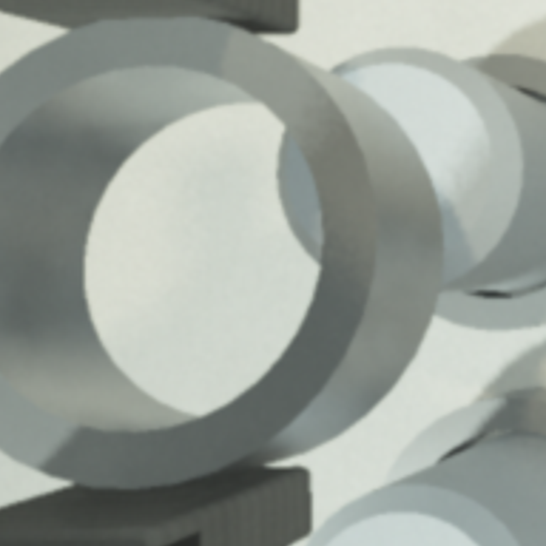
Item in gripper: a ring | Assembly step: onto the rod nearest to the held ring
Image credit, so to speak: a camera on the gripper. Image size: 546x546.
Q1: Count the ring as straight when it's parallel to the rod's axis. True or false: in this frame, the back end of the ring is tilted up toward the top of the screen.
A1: True

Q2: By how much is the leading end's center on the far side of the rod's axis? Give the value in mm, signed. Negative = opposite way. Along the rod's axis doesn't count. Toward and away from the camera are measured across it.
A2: 5.1

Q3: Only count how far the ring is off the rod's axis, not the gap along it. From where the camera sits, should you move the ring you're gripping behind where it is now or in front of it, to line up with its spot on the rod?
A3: In front

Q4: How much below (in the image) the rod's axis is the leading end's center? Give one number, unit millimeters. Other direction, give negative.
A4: 8.8
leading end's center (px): (241, 258)
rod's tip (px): (388, 167)
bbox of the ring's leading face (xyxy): [39, 58, 443, 467]
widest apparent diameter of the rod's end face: 208 px
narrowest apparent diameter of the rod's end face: 203 px
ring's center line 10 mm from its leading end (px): (150, 246)
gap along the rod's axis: 11.1 mm
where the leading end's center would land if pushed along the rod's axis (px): (318, 260)
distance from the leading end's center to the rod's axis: 10.1 mm
